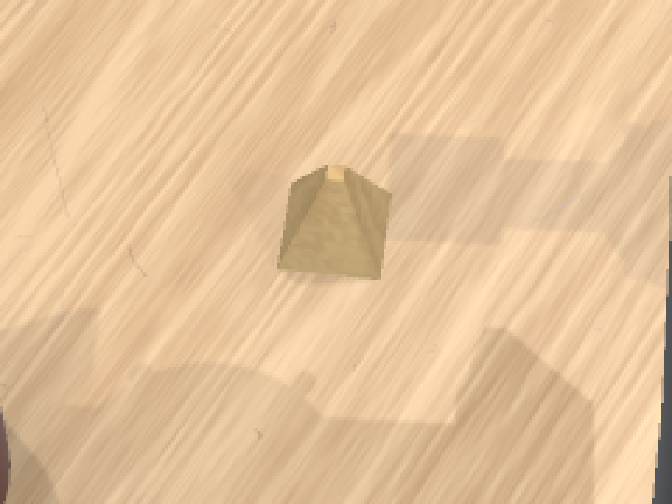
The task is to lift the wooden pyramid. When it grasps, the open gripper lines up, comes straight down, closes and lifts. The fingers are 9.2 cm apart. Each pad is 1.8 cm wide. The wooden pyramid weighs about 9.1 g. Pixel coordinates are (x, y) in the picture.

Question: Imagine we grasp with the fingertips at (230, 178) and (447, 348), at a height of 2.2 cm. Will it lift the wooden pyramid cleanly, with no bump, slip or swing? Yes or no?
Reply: No
